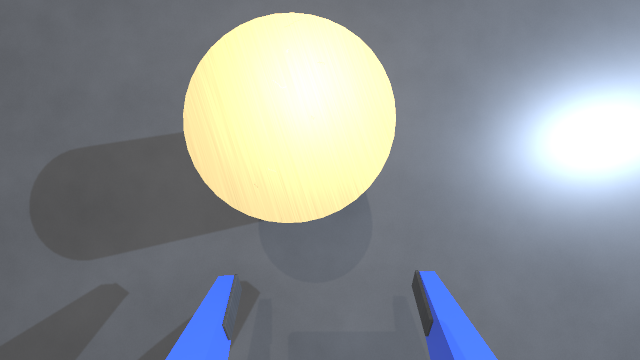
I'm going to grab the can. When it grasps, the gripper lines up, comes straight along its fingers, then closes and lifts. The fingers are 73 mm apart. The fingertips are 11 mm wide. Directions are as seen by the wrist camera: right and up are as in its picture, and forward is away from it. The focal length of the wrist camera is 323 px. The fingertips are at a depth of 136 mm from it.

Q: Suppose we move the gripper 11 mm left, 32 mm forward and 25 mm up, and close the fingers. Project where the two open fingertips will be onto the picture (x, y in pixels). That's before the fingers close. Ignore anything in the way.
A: [235, 213] and [374, 210]

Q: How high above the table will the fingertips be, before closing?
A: 51 mm

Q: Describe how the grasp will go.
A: A finger catches its edge, and pushes it aside.

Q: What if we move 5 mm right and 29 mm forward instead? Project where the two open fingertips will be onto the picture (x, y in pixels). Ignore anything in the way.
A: [264, 264] and [407, 260]

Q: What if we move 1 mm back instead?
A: [239, 283] and [414, 279]

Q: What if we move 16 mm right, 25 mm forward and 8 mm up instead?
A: [284, 248] and [430, 245]

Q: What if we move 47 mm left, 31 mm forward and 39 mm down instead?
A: [165, 336] and [305, 334]
